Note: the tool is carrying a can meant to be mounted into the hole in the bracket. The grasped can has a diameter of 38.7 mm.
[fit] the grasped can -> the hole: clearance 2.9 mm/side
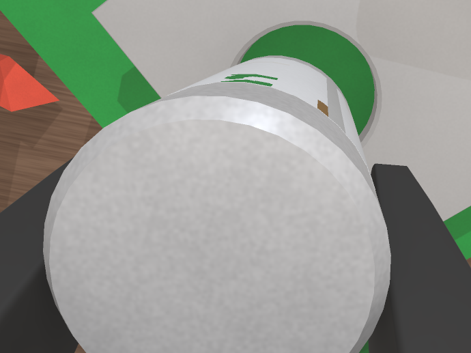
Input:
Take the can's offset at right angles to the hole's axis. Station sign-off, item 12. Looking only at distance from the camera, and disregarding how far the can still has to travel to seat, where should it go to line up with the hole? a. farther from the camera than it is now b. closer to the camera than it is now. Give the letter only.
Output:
b

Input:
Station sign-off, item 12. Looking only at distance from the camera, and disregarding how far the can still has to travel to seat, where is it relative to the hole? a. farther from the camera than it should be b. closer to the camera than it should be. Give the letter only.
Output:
a

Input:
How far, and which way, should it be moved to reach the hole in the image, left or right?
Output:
5 mm right

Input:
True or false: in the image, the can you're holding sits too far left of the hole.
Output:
True

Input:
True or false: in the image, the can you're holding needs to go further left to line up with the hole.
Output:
False

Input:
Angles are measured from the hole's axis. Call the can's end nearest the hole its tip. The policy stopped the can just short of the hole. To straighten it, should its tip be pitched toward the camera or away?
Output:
Its tip should be pitched toward the camera.

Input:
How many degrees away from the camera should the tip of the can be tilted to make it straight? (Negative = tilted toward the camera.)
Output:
-4°

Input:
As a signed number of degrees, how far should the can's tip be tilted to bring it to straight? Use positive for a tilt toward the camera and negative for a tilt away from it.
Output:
+4°
